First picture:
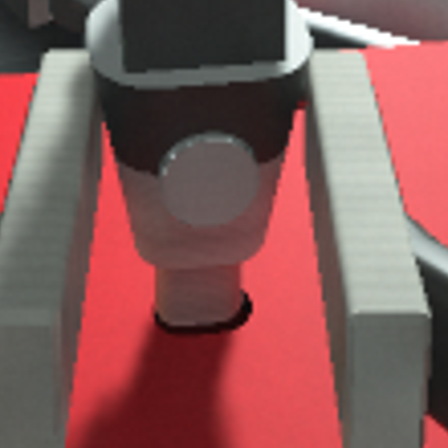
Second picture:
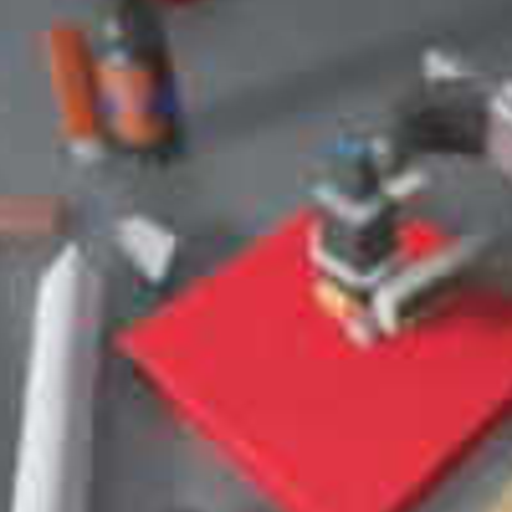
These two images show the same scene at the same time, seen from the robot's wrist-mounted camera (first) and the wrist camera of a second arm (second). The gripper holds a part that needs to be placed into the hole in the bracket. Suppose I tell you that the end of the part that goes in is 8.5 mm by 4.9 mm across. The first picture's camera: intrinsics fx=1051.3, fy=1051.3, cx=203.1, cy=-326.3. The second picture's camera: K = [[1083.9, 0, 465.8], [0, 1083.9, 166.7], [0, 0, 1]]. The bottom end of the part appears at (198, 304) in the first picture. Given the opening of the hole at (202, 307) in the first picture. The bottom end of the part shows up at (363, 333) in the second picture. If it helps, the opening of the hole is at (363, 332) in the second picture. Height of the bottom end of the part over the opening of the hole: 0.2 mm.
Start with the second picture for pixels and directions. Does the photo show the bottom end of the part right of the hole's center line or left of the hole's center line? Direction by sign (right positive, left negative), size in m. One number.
0.0000
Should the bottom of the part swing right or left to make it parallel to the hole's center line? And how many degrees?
0°
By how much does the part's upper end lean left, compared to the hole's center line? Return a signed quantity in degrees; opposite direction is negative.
0
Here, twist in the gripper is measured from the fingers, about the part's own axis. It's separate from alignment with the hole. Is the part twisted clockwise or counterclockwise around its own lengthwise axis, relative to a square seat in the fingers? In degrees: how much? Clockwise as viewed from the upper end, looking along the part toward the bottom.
Counterclockwise, 7°
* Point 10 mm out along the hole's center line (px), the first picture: (202, 219)
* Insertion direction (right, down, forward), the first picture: [0.00, 0.97, 0.23]
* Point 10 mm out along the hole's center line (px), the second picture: (361, 305)
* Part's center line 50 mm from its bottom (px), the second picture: (353, 182)
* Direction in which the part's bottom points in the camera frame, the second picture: [-0.02, 0.74, 0.68]
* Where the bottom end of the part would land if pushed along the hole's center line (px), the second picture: (363, 333)
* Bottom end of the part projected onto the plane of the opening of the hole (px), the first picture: (198, 305)
